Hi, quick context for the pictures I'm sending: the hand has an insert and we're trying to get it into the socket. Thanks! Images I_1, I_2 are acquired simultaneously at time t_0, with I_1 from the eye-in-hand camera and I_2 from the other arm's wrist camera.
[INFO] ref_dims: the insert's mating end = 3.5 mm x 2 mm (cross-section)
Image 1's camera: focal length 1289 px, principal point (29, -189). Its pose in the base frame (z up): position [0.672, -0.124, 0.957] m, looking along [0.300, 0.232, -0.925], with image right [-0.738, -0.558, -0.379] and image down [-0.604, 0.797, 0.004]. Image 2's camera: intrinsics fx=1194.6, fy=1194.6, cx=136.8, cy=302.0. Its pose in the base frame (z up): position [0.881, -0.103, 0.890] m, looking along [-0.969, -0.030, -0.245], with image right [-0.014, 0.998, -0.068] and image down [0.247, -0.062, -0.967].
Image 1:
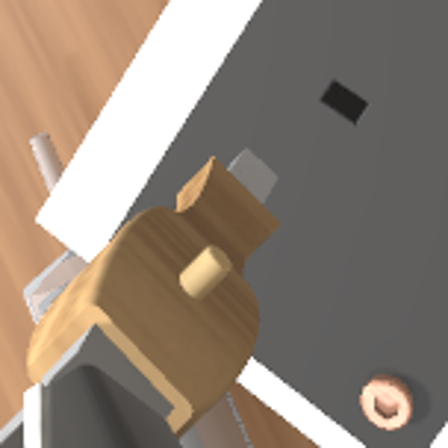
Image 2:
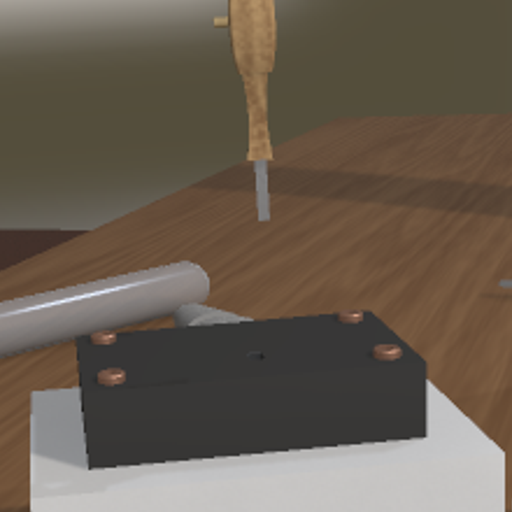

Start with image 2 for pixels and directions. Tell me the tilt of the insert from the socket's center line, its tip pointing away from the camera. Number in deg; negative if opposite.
-2

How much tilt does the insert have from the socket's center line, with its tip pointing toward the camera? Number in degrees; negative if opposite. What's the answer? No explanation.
2

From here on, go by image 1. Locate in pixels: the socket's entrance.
(344, 101)

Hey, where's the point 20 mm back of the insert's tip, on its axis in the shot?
(202, 249)

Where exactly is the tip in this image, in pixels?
(254, 169)

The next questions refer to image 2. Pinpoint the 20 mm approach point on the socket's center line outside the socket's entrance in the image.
(250, 250)

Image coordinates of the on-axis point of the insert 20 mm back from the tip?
(256, 105)

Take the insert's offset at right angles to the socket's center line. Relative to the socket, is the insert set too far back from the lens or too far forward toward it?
Too far forward toward the lens, 2.3 mm.

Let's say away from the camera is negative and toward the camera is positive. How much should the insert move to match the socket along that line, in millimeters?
-2.3 mm

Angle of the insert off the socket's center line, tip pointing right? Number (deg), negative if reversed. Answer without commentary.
1

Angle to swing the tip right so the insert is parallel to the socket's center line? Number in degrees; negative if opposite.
-1

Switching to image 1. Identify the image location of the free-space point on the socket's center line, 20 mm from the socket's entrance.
(309, 150)

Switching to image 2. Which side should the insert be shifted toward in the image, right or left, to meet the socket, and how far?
Left, 2.6 mm

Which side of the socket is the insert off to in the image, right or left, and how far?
Right, 2.6 mm

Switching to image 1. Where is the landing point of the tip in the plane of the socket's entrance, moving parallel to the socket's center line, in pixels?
(310, 103)

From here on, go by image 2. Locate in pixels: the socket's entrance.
(255, 356)

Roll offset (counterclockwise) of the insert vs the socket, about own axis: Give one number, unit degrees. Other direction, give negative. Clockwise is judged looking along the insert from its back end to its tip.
-10

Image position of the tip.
(264, 219)

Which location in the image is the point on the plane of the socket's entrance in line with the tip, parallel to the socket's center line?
(270, 359)
